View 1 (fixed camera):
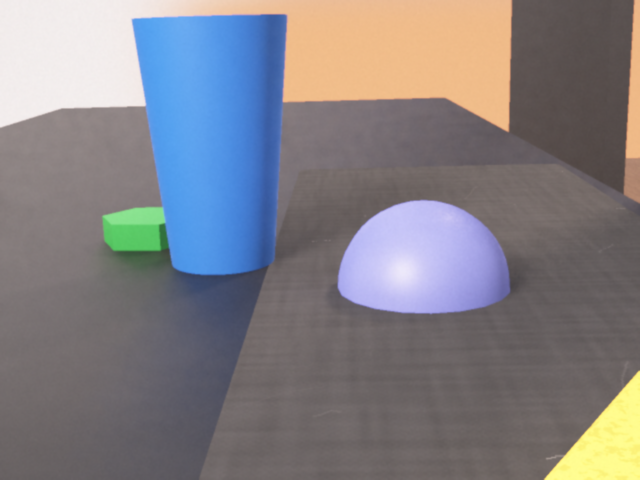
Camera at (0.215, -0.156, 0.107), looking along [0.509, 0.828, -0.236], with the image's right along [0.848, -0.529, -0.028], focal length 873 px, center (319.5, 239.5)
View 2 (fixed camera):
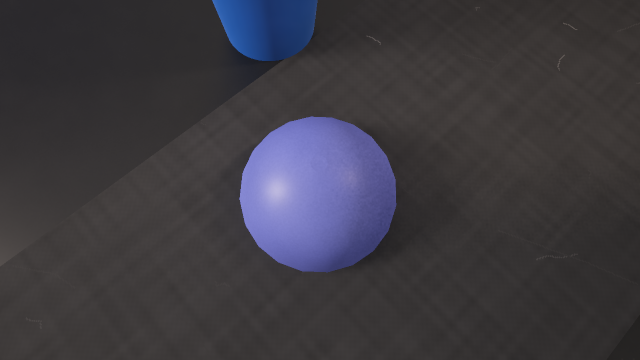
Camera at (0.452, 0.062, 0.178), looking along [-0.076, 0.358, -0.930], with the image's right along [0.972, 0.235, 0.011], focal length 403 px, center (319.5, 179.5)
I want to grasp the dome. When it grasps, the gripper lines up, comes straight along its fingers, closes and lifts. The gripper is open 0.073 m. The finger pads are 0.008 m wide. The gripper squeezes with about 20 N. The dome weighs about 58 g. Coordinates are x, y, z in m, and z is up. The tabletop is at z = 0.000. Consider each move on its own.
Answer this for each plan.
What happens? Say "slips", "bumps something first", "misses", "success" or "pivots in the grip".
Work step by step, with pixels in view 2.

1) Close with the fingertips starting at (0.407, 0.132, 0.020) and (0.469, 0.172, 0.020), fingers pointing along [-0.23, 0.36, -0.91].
Open fingertips: (254, 144) and (408, 98)
Their height above the table: 0.020 m
Way in: a finger hits the dome at (257, 153).
Answer: bumps something first

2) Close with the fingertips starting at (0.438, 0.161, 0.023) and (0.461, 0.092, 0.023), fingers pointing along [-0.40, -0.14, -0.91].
Open fingertips: (337, 101) and (357, 264)
Their height above the table: 0.023 m
Way in: clear.
The fingers overlap it by 0.010 m from their tips.
They meet a corner or a slope.
That's too steep for friction to hold.
Answer: slips
